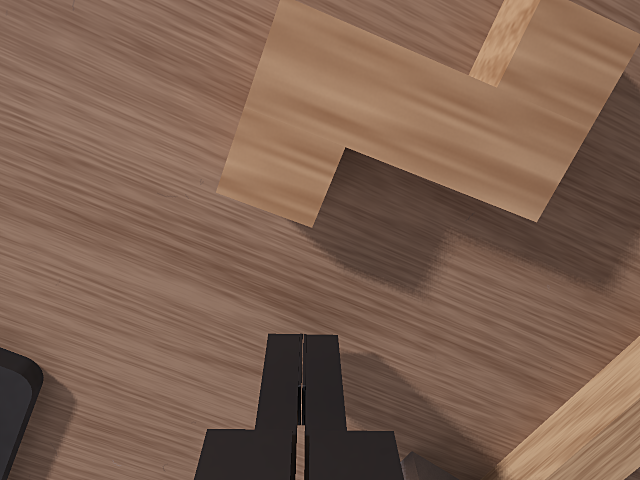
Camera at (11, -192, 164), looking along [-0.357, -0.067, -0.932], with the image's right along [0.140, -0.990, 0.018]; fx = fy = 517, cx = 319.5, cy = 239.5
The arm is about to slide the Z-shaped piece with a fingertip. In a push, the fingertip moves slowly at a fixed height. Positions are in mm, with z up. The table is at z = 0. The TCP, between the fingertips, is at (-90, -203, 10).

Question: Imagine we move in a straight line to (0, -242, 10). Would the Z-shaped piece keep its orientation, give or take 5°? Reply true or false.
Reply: false

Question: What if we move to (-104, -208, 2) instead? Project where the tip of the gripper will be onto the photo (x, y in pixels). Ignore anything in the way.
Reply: (312, 373)

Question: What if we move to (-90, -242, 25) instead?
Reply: (419, 389)

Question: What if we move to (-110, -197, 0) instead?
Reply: (279, 378)
